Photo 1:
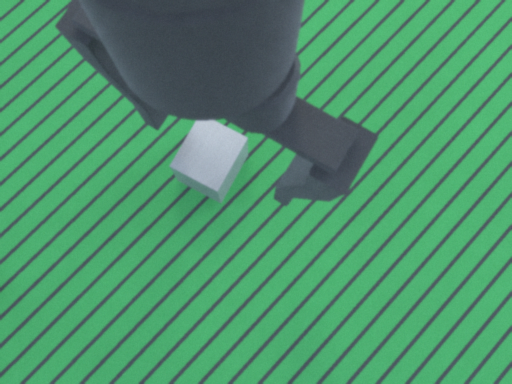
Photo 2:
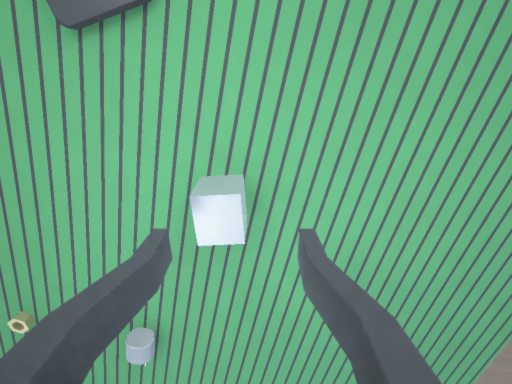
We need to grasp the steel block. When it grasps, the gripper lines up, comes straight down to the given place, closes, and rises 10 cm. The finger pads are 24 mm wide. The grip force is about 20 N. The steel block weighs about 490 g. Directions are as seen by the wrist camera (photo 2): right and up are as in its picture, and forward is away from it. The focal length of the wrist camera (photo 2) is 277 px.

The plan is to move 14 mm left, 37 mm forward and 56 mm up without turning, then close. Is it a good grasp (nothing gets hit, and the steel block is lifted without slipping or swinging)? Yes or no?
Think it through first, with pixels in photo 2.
Open fingertips: [167, 163] and [273, 163]
Their height above the table: 15 mm
Way in: clear.
Between the pads: nothing. They close 3 mm to the side of it.
Answer: No

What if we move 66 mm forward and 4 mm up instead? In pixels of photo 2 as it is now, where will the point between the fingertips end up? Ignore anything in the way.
[240, 225]

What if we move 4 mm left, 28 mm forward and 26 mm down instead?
[231, 272]

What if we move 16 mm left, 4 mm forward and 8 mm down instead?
[209, 256]

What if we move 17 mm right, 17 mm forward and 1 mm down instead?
[260, 241]

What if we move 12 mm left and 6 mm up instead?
[215, 235]

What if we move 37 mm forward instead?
[237, 235]

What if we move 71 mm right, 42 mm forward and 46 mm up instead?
[328, 176]
